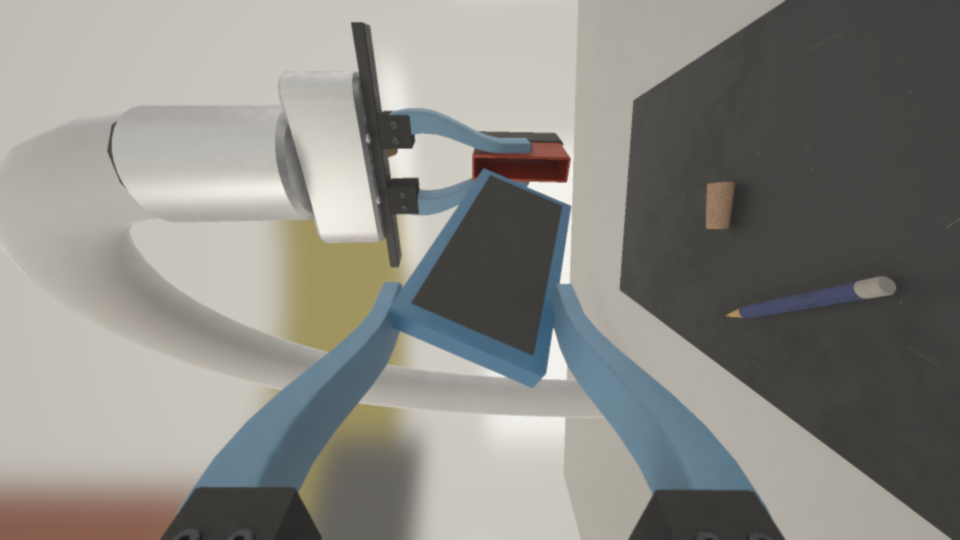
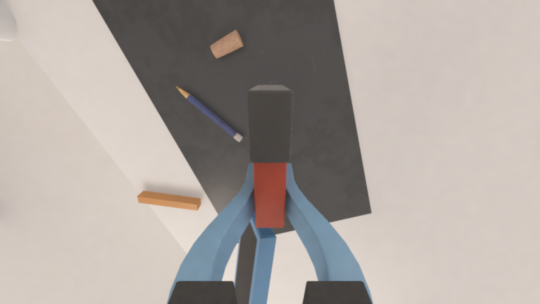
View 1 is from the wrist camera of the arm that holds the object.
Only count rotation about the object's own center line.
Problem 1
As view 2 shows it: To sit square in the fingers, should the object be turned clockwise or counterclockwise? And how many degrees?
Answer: 16 degrees clockwise
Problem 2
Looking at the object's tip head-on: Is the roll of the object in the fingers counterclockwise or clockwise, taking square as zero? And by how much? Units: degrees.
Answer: 16 degrees counterclockwise
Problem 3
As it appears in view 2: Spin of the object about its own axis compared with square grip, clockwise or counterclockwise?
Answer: Counterclockwise
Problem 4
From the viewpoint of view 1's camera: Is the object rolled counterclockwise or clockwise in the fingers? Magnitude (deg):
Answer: 16 degrees clockwise
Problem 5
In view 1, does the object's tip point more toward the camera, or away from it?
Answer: Away
